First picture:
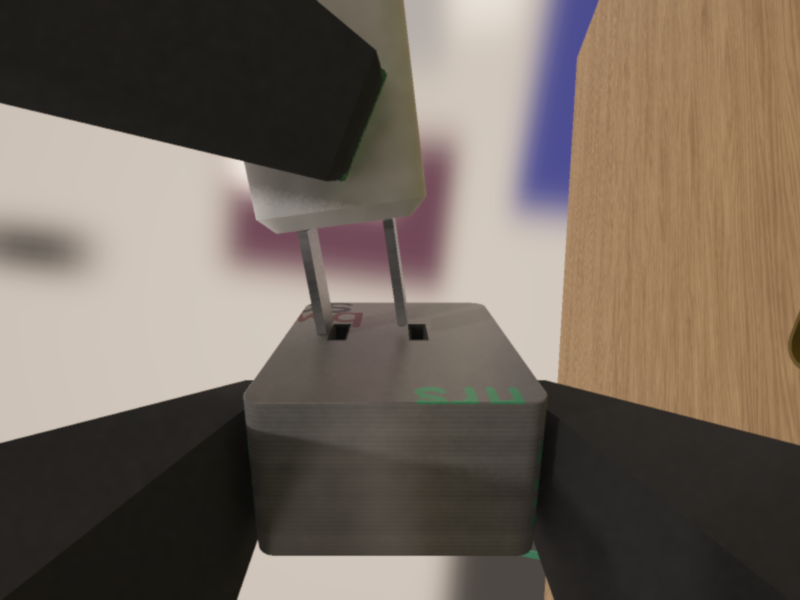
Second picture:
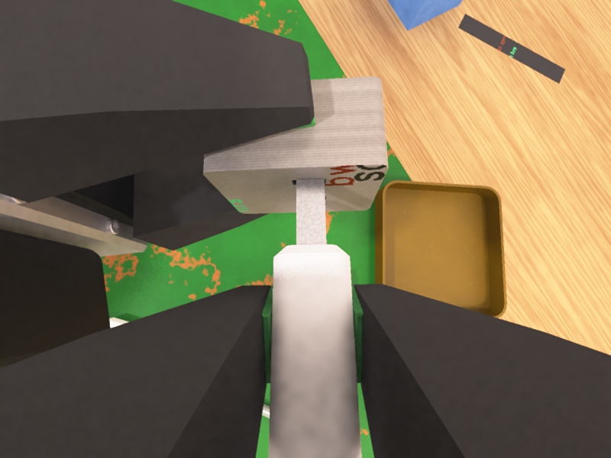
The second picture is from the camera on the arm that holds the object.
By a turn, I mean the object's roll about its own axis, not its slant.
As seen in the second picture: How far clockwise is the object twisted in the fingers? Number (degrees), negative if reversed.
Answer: 0.0
